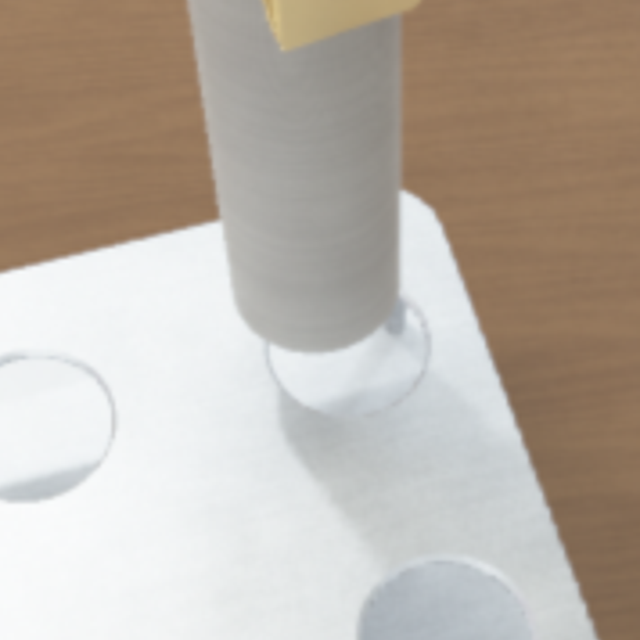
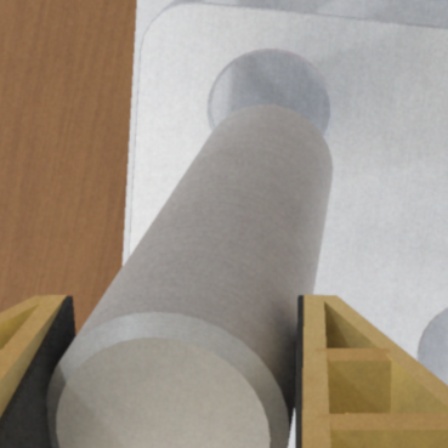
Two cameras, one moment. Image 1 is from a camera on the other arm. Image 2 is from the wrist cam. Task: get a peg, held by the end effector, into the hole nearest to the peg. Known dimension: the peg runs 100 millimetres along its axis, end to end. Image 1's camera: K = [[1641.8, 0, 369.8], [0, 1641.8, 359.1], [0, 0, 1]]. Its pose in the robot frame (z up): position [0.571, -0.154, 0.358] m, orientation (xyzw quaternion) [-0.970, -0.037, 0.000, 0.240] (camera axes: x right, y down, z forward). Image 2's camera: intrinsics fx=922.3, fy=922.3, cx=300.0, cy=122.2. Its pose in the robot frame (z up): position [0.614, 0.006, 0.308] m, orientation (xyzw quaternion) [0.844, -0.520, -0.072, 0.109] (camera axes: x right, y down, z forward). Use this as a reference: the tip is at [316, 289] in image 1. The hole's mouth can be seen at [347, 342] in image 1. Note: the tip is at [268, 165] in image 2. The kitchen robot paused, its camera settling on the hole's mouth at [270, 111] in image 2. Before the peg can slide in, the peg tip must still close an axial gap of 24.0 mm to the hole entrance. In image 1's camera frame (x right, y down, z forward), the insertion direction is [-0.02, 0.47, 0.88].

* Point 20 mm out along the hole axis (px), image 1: [348, 287]
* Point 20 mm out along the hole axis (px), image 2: [266, 133]
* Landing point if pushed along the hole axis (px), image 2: [272, 135]
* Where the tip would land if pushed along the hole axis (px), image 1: [317, 355]
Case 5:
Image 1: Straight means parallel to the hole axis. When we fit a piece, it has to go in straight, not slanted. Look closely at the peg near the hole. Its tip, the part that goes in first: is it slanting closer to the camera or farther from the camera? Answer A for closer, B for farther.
A
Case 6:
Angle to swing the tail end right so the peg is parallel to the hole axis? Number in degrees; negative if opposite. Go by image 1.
2
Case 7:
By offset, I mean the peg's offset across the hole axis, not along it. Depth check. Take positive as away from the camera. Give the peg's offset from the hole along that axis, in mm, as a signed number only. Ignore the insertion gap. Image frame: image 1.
-2.6
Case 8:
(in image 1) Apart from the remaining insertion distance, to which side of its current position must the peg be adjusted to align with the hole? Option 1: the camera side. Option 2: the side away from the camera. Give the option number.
2
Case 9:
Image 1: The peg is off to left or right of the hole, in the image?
Left
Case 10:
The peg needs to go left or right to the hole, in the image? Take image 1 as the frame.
Right
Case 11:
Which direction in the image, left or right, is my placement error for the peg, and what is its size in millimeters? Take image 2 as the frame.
Right, 1.3 mm
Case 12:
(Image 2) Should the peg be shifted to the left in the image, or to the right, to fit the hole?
It should be shifted to the left.
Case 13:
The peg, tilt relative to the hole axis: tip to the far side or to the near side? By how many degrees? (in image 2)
Near side, 1°
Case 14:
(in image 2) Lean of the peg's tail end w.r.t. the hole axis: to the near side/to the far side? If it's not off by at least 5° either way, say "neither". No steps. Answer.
neither
